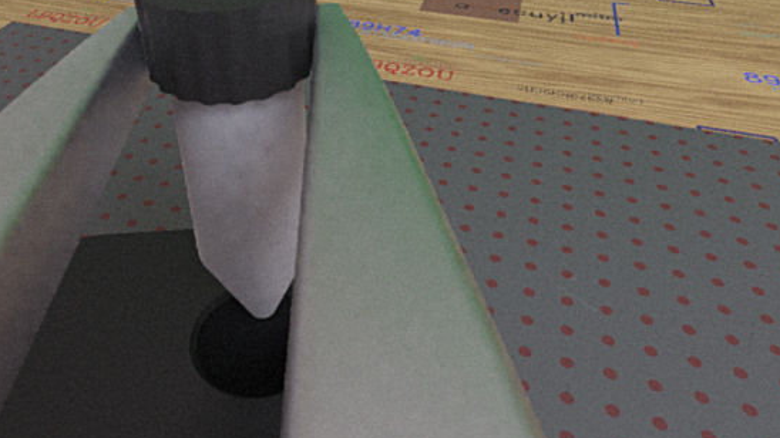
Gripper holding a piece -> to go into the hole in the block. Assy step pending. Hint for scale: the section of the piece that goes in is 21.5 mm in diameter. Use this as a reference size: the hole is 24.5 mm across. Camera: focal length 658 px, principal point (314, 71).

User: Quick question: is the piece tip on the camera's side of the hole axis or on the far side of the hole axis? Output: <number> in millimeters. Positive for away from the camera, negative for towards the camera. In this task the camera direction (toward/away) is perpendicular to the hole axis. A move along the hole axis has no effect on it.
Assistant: 7

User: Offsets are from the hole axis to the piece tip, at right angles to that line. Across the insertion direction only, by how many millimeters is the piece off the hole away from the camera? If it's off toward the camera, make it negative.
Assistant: +7 mm

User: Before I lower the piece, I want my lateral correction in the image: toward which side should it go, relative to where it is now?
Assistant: The left.

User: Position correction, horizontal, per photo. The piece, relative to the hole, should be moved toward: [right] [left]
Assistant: Left

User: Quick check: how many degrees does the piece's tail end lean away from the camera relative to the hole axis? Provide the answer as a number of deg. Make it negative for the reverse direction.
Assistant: -1

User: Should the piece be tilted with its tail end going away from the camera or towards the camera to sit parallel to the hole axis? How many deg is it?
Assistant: away, 1°

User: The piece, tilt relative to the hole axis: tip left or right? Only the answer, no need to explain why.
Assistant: right

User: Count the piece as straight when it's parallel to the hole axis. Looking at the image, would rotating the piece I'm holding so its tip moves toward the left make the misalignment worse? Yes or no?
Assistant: No

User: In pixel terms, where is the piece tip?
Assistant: (262, 307)

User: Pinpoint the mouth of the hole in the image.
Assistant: (258, 335)

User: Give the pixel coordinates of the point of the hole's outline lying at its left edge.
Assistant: (195, 342)

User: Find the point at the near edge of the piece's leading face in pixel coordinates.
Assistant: (263, 317)

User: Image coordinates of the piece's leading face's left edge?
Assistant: (249, 308)

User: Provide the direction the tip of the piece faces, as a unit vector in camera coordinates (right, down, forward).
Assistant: [0.04, 0.86, 0.52]

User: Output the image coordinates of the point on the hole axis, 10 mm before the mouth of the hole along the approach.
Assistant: (255, 300)

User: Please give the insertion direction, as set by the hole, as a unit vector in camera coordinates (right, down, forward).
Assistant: [0.01, 0.87, 0.50]

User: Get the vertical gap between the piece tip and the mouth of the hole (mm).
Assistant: 0 mm

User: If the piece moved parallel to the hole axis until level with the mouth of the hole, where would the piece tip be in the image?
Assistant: (262, 307)

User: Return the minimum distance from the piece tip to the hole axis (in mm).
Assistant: 7 mm
